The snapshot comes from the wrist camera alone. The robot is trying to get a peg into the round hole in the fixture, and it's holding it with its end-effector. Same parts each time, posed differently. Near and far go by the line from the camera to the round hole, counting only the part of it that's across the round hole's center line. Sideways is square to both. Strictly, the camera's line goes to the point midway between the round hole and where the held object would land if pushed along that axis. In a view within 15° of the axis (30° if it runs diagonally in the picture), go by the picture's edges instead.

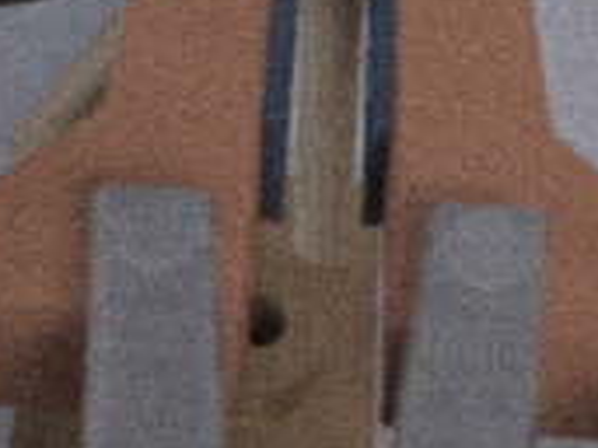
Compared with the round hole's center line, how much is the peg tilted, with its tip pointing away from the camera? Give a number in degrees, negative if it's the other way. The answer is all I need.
-0.9

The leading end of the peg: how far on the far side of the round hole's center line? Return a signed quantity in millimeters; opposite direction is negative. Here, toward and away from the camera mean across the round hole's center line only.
-1
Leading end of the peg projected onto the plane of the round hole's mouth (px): [295, 342]

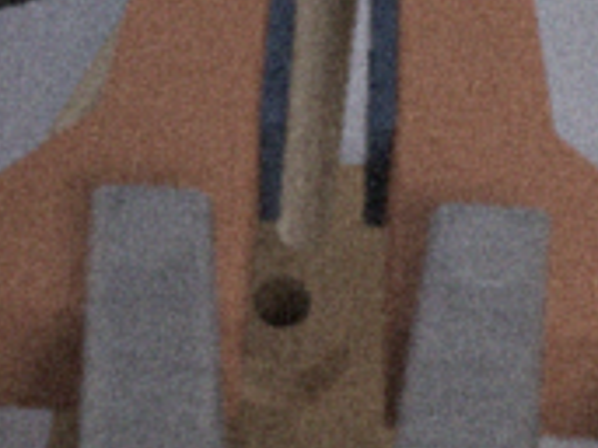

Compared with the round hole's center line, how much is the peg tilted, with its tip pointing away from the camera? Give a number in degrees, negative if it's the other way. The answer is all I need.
0.1

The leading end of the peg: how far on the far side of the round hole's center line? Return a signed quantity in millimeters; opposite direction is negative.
-4
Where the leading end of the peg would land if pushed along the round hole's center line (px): [298, 334]

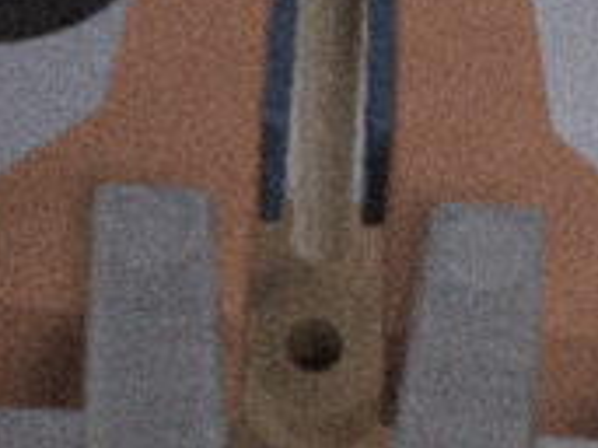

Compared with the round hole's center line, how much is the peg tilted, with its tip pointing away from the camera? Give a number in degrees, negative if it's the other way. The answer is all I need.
0.0

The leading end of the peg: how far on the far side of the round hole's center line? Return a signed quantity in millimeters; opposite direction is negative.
0
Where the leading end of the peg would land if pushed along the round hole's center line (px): [314, 345]

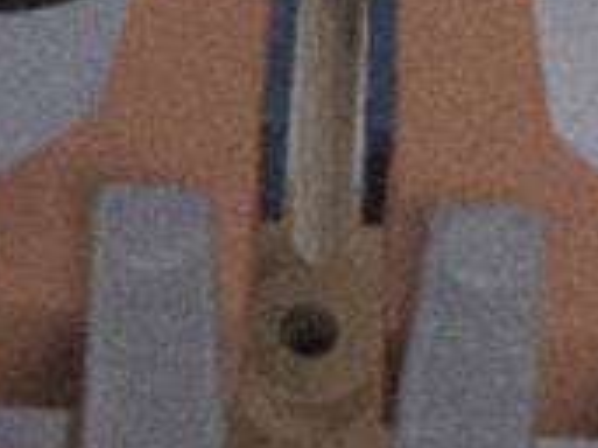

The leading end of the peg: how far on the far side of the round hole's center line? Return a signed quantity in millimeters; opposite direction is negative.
0
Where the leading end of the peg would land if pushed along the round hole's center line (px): [309, 326]

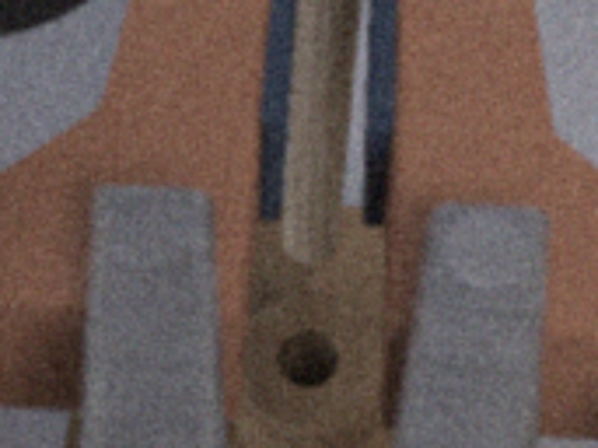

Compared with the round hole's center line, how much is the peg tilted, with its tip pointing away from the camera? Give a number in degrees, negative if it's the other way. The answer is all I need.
0.0

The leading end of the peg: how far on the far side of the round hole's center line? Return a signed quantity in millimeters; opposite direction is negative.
5
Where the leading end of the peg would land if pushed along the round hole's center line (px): [307, 307]

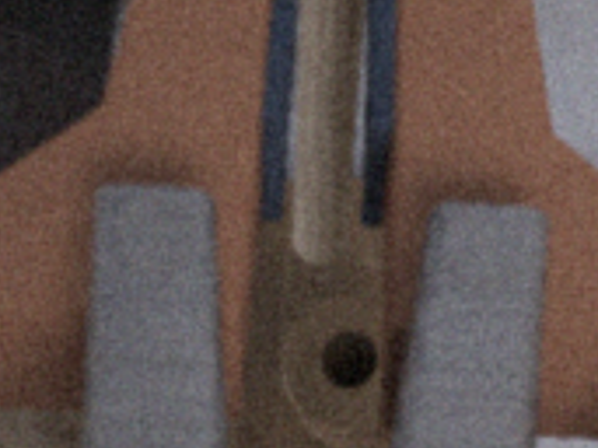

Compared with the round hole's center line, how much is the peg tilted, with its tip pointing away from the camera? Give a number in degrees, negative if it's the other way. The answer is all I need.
-10.8

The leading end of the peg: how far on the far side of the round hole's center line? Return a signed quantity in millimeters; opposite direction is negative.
3
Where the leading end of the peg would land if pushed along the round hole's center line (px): [352, 328]
